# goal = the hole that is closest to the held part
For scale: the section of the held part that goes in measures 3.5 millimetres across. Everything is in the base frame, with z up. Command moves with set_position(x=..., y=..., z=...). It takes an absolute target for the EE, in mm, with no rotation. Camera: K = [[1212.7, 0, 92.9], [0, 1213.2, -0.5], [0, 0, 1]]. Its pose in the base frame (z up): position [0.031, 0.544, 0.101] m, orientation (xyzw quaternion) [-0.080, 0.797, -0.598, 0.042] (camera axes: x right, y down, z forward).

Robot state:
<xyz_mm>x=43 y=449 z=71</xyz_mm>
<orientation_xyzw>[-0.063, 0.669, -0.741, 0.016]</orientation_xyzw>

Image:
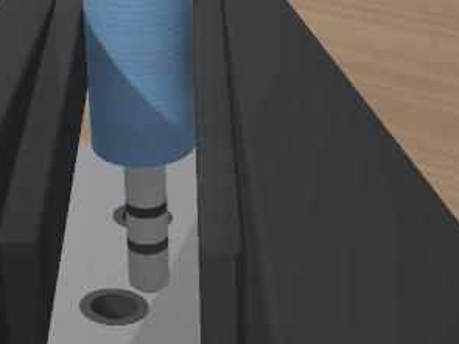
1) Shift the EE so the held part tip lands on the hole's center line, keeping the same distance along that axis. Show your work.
Now at x=43 y=449 z=71
Move by x=3 y=0 z=0
x: 43 + 3 = 46
y: 449 + 0 = 449
z: 71 + 0 = 71
Answer: set_position(x=46, y=449, z=71)
